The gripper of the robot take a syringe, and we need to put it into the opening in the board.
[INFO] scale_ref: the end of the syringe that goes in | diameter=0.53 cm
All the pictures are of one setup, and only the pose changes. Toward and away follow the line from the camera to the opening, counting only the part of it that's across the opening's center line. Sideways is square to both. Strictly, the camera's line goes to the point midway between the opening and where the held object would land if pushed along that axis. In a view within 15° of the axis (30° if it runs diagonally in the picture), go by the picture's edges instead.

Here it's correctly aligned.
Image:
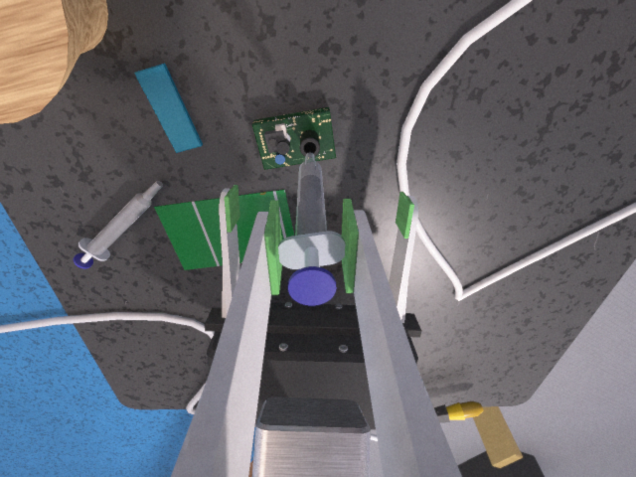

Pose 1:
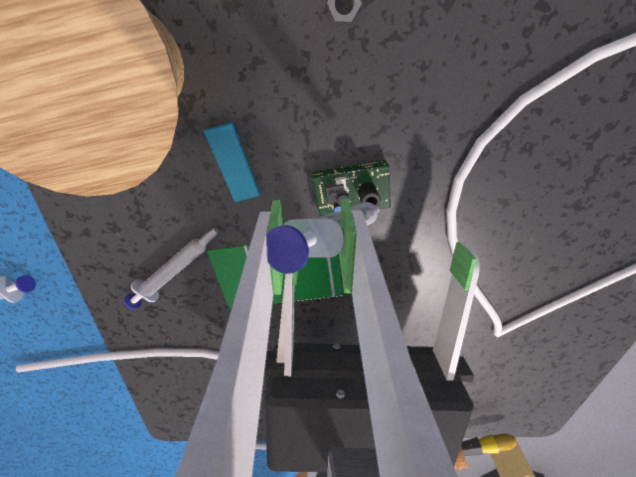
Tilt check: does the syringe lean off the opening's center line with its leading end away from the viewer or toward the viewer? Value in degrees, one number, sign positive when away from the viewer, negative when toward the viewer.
29
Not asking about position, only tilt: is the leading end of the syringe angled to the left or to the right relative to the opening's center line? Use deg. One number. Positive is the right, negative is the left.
15
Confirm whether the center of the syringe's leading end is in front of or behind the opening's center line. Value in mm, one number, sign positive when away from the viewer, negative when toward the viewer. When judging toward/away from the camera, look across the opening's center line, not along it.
-2.0
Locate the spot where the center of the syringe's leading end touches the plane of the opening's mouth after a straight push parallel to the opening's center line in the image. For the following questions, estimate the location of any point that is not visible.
x=371, y=198

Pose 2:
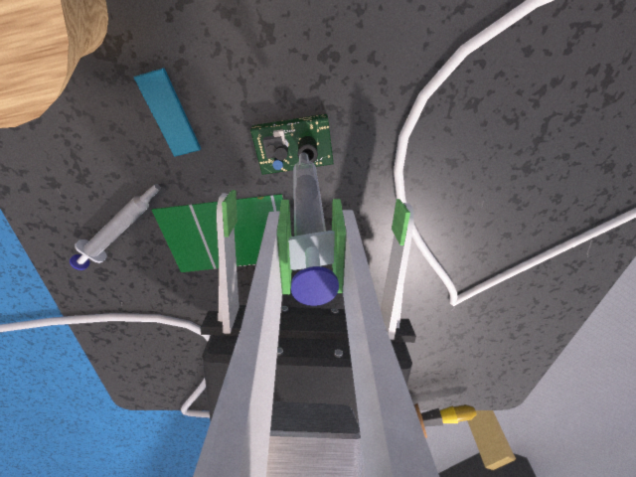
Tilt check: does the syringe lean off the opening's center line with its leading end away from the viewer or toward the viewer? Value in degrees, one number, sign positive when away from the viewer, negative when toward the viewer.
0
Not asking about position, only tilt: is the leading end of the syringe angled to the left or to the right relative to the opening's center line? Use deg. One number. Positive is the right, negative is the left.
-2
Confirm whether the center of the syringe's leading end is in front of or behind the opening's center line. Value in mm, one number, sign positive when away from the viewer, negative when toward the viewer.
-3.2
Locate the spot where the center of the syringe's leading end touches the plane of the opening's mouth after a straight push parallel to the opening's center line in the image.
x=303, y=148

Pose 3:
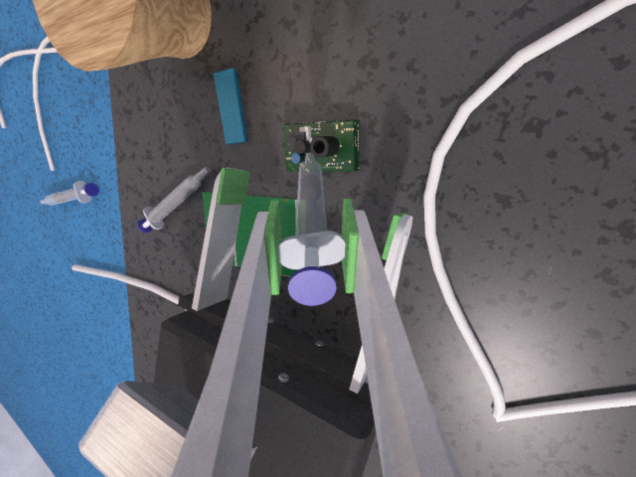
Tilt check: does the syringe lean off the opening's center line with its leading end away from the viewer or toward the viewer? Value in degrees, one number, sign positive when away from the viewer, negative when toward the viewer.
26
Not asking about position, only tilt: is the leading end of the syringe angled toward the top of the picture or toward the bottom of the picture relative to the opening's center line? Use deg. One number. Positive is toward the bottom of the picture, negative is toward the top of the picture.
-20
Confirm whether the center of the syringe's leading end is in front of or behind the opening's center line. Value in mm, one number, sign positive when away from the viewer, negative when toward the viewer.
0.9
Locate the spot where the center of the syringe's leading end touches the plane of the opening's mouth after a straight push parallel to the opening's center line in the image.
x=318, y=155

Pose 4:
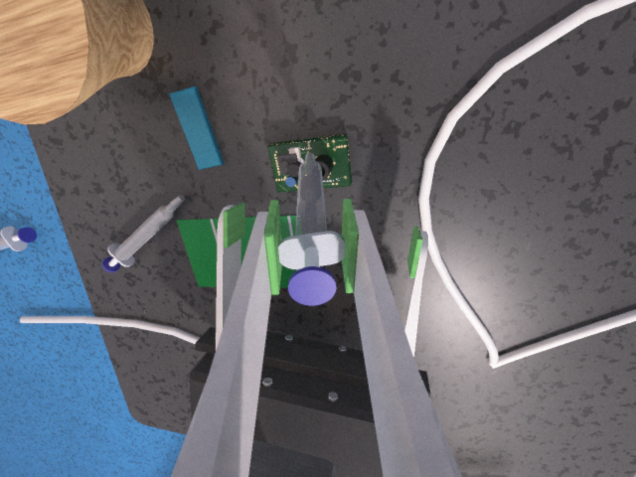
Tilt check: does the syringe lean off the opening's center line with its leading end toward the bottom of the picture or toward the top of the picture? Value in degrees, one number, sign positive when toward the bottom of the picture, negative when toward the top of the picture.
-8
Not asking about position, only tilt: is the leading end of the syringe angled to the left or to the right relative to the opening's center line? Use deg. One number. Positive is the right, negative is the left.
-12
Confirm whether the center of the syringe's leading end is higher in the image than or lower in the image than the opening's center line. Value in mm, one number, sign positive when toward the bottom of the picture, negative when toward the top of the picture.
-7.4
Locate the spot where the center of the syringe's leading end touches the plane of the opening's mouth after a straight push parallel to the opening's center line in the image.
x=310, y=156

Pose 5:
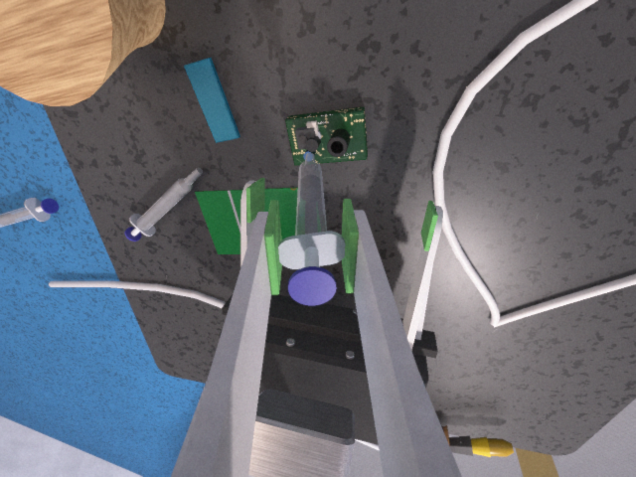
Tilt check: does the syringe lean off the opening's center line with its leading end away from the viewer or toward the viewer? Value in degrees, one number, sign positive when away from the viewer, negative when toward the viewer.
5
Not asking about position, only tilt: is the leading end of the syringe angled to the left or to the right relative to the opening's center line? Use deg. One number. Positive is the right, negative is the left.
-11
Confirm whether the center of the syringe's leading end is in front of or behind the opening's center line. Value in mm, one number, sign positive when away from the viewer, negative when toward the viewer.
5.9
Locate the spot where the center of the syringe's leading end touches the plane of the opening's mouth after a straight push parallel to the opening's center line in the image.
x=314, y=148

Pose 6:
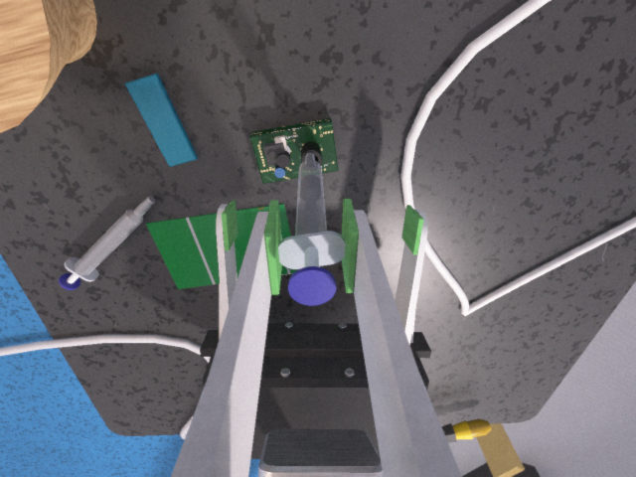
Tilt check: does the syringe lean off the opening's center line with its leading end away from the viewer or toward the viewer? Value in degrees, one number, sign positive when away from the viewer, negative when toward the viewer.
-2
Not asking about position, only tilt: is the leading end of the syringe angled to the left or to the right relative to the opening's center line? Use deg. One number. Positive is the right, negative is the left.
1
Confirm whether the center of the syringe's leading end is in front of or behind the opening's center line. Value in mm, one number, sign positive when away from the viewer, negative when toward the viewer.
-2.2
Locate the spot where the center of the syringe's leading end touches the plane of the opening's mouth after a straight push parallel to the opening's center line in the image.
x=310, y=156
